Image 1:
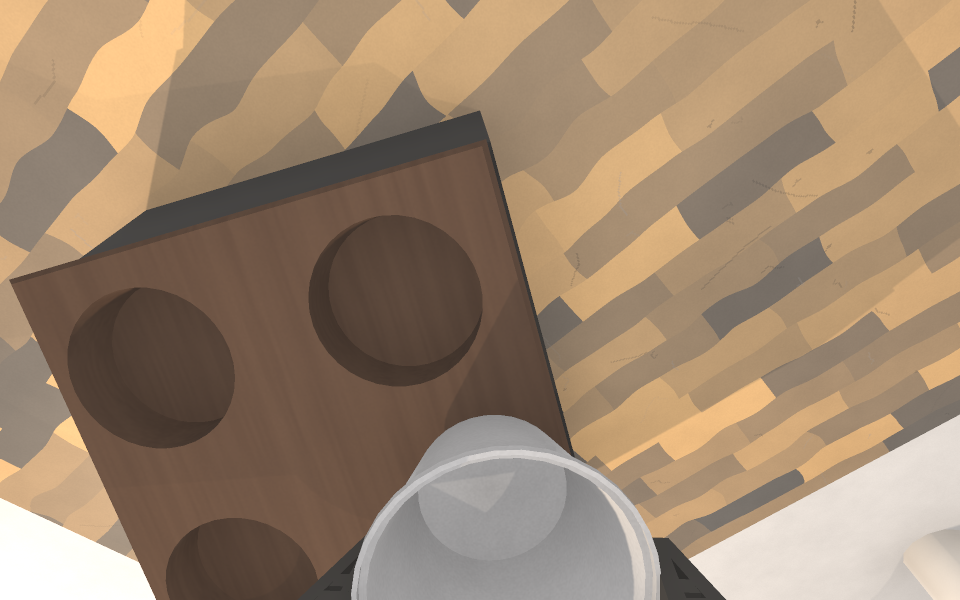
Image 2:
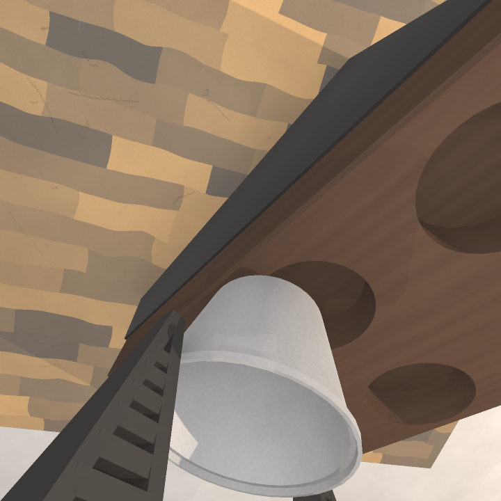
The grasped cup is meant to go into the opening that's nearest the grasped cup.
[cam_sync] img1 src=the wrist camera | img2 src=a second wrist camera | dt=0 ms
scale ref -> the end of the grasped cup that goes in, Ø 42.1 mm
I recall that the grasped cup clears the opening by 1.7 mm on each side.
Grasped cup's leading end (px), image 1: (492, 489)
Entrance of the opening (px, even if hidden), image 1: (468, 533)
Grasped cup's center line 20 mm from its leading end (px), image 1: (498, 530)
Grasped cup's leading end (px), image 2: (264, 321)
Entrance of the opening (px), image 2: (312, 310)
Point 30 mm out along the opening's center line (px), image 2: (319, 382)
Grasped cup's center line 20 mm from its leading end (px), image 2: (255, 365)
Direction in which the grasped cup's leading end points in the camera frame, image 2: [0.19, -0.50, 0.84]
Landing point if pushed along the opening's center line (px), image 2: (265, 313)
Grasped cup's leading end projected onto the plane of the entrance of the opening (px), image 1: (492, 481)
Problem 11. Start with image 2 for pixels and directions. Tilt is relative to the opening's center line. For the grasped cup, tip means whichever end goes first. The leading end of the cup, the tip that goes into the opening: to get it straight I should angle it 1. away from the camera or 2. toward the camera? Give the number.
2
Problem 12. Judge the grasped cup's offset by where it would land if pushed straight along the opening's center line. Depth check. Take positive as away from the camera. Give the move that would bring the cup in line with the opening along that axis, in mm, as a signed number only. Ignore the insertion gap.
-1.6
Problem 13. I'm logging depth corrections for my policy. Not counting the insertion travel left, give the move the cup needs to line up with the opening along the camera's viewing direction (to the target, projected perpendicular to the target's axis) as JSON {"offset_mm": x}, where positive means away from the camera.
{"offset_mm": -1.6}
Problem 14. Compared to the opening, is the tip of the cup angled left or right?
Right.
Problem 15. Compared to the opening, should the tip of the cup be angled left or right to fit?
Left.
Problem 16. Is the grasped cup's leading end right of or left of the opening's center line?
Left
